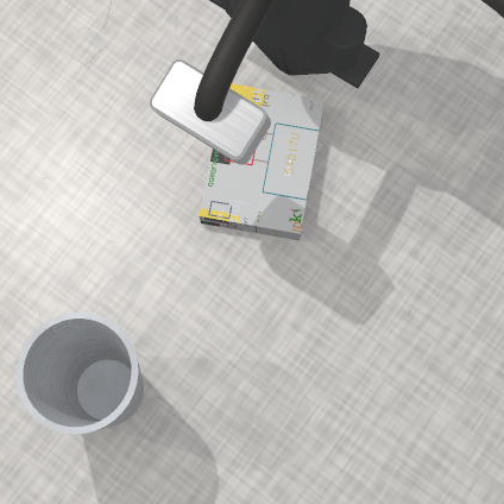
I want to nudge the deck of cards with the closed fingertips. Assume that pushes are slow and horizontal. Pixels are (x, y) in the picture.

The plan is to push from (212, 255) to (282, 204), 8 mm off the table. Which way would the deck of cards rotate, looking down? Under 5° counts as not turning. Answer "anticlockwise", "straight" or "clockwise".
anticlockwise
